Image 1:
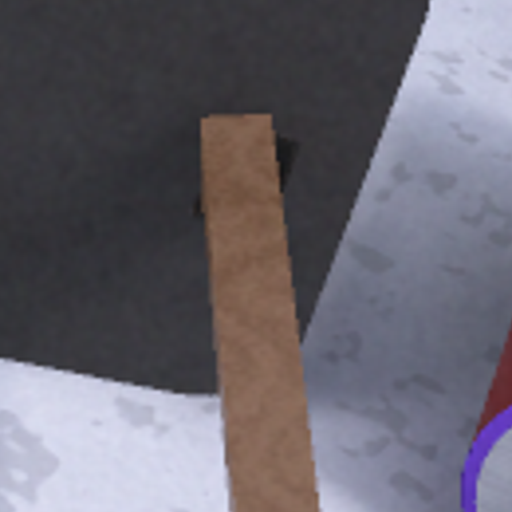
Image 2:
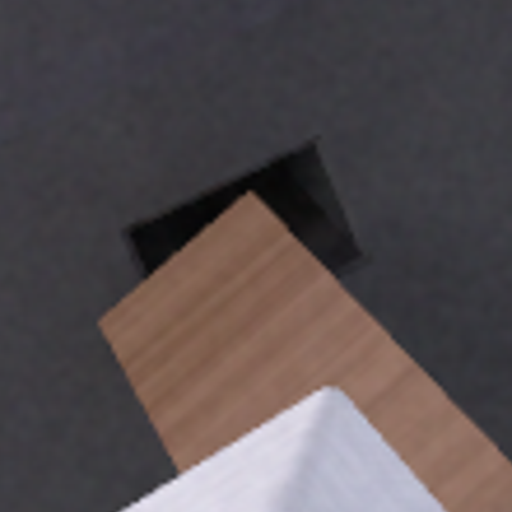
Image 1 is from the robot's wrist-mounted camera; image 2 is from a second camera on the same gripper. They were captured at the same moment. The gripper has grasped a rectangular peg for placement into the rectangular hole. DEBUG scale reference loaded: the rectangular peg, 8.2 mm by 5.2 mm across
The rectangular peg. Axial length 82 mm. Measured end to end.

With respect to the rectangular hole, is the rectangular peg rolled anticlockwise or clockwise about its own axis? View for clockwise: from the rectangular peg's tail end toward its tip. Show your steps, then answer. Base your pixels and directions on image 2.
Across its tip, its midline runs from (137, 365) to (288, 235)
Matched to the rectangular hole, that would run from (122, 343) to (301, 256)
So it's rolled about 16° anticlockwise
Answer: anticlockwise

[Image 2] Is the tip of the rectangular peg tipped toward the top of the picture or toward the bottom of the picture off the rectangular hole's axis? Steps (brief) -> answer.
Tip at (213, 300)
10 mm back along its center line: (255, 358)
If it were straight, that would be at (265, 378)
The difference has a component of 21.2 px toward the top of the picture
At about 24.79 px/mm, that's 21.2 / 24.79 = 0.9 mm
Its tail end leans asin(0.9 / 10) = 5° that way, so its tip points toward the bottom of the picture
Answer: down

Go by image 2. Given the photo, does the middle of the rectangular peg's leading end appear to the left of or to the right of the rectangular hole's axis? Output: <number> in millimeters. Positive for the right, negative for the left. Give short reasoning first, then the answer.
Tip at (213, 300), rectangular hole at (248, 246)
Gap along the axis ≈ 0.5 mm
Pushed straight in, it lands at (210, 296)
Its miss has a component of 39.0 px to the left
Scale that way ≈ 23.52 px/mm
Offset = 39.0 / 23.52 = 1.7 mm
Answer: -1.7

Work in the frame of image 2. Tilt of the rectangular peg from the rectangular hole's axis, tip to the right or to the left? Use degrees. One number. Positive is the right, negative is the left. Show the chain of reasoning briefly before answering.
Tip at (213, 300)
10 mm back along its center line: (255, 358)
If it were straight, that would be at (265, 378)
The difference has a component of 8.9 px to the left
At about 25.65 px/mm, that's 8.9 / 25.65 = 0.3 mm
Its tail end leans asin(0.3 / 10) = 2° that way, so its tip points to the right
Answer: 2

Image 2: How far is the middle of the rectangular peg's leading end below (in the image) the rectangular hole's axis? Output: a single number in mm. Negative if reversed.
2.0

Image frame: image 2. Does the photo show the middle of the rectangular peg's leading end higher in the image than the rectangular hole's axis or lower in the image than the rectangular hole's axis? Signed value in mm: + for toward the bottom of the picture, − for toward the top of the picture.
2.0
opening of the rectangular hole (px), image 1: (245, 179)
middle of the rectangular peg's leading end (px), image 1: (236, 156)
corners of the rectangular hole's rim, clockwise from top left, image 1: (223, 128), (295, 144), (265, 229), (195, 214)
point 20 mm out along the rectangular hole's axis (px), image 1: (239, 364)
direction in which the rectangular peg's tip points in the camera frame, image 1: [-0.09, -0.63, 0.77]
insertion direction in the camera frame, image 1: [0.00, -0.61, 0.79]
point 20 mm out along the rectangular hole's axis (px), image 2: (369, 407)
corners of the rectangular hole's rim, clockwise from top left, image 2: (129, 234), (316, 145), (364, 258), (181, 348)
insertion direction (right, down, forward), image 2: [-0.30, -0.19, 0.94]
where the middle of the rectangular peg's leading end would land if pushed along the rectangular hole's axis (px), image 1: (236, 153)

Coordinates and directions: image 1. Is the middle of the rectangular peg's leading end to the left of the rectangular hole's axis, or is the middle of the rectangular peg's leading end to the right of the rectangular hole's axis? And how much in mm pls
left, 0.7 mm

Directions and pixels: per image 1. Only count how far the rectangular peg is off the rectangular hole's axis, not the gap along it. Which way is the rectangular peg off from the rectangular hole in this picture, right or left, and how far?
Left, 0.7 mm
